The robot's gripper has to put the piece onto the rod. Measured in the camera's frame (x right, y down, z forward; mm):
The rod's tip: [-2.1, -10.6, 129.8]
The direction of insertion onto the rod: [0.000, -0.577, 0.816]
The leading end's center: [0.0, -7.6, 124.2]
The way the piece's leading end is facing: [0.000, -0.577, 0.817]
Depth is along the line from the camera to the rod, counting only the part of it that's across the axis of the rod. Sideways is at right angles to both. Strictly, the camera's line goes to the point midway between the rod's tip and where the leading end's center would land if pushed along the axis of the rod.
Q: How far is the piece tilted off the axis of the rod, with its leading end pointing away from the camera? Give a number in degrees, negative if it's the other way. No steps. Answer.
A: 0
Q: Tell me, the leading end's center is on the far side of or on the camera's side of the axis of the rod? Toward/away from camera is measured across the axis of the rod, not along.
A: Camera's side
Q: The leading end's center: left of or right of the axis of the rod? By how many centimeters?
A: 0.21 cm right
